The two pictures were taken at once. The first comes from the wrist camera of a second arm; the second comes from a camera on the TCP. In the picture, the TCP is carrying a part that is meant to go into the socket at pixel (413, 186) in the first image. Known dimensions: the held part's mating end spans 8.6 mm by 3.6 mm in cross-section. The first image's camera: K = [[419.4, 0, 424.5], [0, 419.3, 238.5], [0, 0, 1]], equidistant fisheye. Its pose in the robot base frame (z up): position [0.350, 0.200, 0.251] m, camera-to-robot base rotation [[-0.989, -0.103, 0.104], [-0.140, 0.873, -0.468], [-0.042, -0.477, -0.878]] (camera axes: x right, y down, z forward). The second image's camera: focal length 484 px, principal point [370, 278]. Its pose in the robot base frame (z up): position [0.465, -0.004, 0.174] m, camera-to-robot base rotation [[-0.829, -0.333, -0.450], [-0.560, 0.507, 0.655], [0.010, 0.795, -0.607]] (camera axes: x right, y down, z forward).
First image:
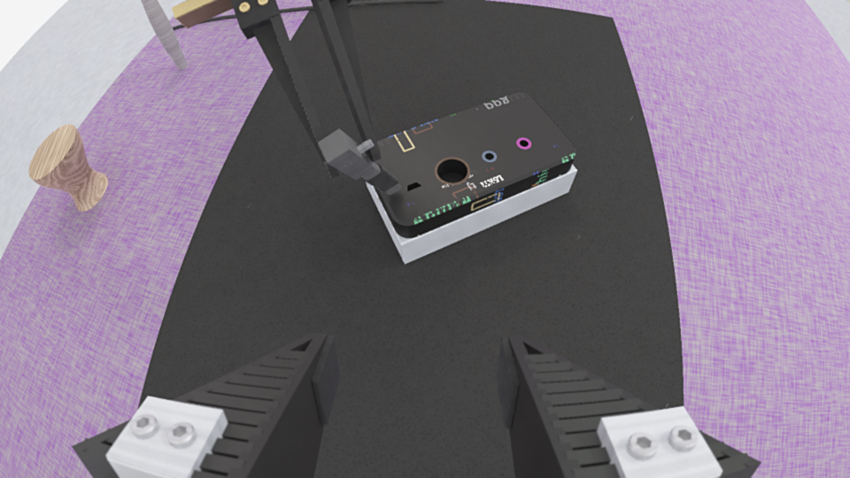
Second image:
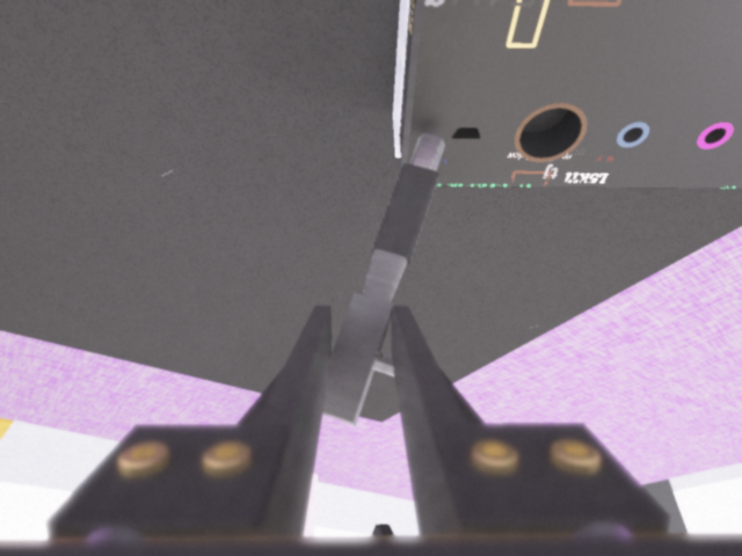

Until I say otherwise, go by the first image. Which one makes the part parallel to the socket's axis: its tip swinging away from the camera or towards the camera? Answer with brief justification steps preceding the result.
Tip at [395, 189]
50 mm back along its center line: [365, 168]
If it were straight, that would be at [385, 131]
The difference has a component of 27.4 px towards the camera
At about 1.52 px/mm, that's 27.4 / 1.52 = 18.0 mm
Its tail end leans asin(18.0 / 50) = 21° that way, so its tip points away from the camera
So: Towards
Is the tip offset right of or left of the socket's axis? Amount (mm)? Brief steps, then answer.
Tip at [395, 189], socket at [413, 186]
Gap along the axis ≈ 3.4 mm
Pushed straight in, it lands at [395, 192]
Its miss has a component of 18.3 px left
Scale that way ≈ 1.67 px/mm
Offset = 18.3 / 1.67 = 11.0 mm
So: 11.0 mm left
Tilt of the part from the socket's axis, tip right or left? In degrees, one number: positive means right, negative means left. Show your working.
Tip at [395, 189]
50 mm back along its center line: [365, 168]
If it were straight, that would be at [385, 131]
The difference has a component of 23.5 px left
At about 2.05 px/mm, that's 23.5 / 2.05 = 11.5 mm
Its tail end leans asin(11.5 / 50) = 13° that way, so its tip points right
So: 13
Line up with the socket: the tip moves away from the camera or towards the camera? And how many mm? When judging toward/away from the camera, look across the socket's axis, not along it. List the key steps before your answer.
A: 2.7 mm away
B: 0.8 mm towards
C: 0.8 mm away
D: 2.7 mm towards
The first image: tip at [395, 189], socket at [413, 186]
The second image: tip at [432, 138], socket at [466, 133]
Let g be the gap along the axis, d the offset away from the first image's camera, and s the offset to the right in the first image
s ≈ -11.0 mm
In the first image it looks -0.5 mm out along the axis: 0.59 g + 0.81 d + 0.03 s = -0.5
In the second image it looks -1.4 mm out along the axis: 0.61 g - 0.64 d + 0.47 s = -1.4
Solving: g = 3.4 mm, d = -2.7 mm
So: A
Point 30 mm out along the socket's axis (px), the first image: [409, 154]
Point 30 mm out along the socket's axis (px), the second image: [481, 199]
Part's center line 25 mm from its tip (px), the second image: [408, 205]
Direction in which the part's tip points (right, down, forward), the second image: [0.32, -0.89, 0.33]
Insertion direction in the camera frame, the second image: [-0.01, -0.79, 0.61]
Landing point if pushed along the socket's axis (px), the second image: [431, 131]
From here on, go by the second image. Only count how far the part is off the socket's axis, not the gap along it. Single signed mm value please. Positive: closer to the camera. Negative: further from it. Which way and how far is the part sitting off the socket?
3.8
